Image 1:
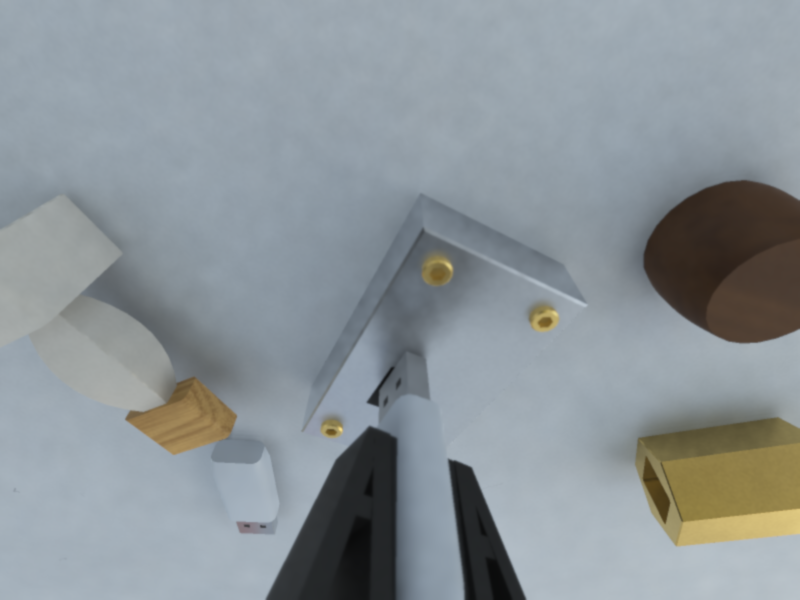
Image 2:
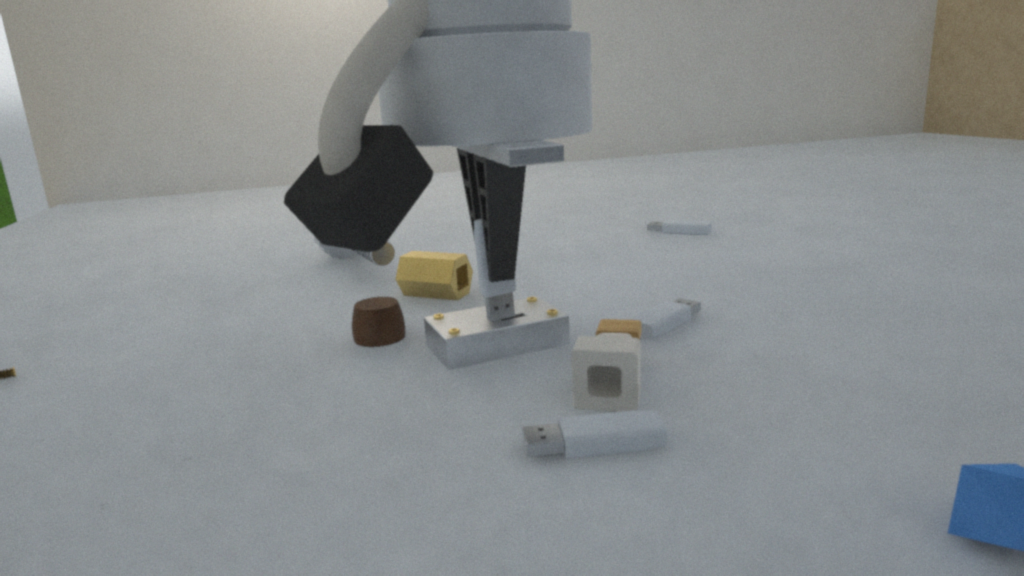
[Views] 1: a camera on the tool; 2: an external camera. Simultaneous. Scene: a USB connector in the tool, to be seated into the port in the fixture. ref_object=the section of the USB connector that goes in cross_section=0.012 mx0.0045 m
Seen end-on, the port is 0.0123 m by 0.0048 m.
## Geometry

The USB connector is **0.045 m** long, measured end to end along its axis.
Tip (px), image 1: (402, 374)
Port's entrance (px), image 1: (388, 388)
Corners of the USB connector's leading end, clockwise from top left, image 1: (406, 350), (426, 358), (398, 397), (378, 390)
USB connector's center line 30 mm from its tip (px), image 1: (406, 529)
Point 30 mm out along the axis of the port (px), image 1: (383, 544)
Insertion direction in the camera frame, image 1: [0.01, -0.60, 0.80]
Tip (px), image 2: (501, 317)
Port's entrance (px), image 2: (512, 316)
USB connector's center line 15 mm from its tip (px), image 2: (497, 285)
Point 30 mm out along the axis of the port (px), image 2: (508, 251)
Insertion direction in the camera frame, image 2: [0.05, 0.96, 0.29]
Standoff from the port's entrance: 0 mm
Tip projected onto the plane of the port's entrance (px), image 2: (501, 318)
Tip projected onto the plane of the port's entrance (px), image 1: (402, 373)
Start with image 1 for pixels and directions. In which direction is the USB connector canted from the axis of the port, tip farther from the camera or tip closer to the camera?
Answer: Farther
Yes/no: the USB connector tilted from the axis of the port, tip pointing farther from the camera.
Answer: Yes
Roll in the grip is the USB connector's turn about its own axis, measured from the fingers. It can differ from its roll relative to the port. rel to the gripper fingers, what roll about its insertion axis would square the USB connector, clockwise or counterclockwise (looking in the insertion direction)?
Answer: clockwise
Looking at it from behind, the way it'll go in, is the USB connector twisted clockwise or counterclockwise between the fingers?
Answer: counterclockwise
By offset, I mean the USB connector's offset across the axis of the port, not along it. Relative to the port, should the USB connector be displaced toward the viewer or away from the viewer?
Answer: Away from the viewer
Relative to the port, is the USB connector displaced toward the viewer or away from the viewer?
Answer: Toward the viewer
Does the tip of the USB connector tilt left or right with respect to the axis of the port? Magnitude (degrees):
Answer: Left, 1.1 degrees
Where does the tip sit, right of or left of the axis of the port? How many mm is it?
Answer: Right, 3 mm
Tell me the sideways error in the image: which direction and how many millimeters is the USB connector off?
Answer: Right, 3 mm
